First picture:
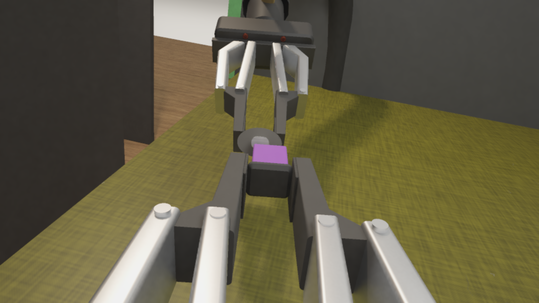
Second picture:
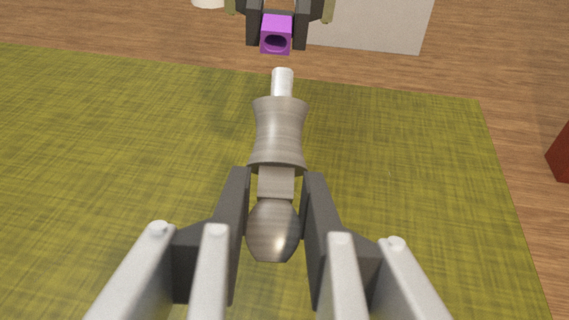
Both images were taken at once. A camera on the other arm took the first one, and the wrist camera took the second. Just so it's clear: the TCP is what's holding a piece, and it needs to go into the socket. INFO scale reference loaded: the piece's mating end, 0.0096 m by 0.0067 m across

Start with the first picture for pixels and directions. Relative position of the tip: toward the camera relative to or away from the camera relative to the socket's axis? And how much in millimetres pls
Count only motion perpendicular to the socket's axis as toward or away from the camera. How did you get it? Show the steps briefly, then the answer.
The first picture: tip at x=260, y=143, socket at x=269, y=156
The second picture: tip at x=282, y=71, socket at x=275, y=43
Let g be the gap along the axis, d the offset away from the first picture's camera, and s the offset to the right in the first picture
s ≈ -4.6 mm
In the first picture it looks 7.1 mm out along the axis: 0.43 g - 0.9 d - 0.03 s = 7.1
In the second picture it looks 11.7 mm out along the axis: 0.45 g + 0.89 d - 0.01 s = 11.7
Solving: g = 21.2 mm, d = 2.4 mm
So: 2.4 mm away
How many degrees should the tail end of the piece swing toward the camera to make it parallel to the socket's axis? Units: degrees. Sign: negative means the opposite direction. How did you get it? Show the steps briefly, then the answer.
Tip at x=260, y=143
50 mm back along its center line: x=259, y=142
If it were straight, that would be at x=262, y=112
The difference has a component of 27.6 px away from the camera
At about 1.43 px/mm, that's 27.6 / 1.43 = 19.3 mm
Its tail end leans asin(19.3 / 50) = 23° that way, so its tip points toward the camera
So: 23
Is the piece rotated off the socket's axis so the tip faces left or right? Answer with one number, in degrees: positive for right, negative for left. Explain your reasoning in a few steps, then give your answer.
Tip at x=260, y=143
50 mm back along its center line: x=259, y=142
If it were straight, that would be at x=262, y=112
The difference has a component of 2.1 px left
At about 1.53 px/mm, that's 2.1 / 1.53 = 1.4 mm
Its tail end leans asin(1.4 / 50) = 2° that way, so its tip points right
So: 2
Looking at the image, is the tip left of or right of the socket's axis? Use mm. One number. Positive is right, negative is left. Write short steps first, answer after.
Tip at x=260, y=143, socket at x=269, y=156
Gap along the axis ≈ 21.2 mm
Pushed straight in, it lands at x=258, y=161
Its miss has a component of 10.1 px left
Scale that way ≈ 2.18 px/mm
Offset = 10.1 / 2.18 = 4.6 mm
So: -4.6
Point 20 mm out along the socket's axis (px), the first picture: x=269, y=140
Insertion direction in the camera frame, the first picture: [-0.01, 0.42, -0.91]
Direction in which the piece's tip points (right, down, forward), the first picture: [0.03, 0.04, -1.00]
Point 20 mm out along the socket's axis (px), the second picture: x=273, y=64
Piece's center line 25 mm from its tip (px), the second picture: x=279, y=120
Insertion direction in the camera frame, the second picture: [0.03, -0.70, 0.71]
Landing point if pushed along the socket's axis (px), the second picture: x=284, y=49
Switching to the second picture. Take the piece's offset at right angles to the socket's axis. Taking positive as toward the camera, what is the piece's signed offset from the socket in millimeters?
-2.5 mm
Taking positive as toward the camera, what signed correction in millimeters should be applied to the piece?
+2.5 mm
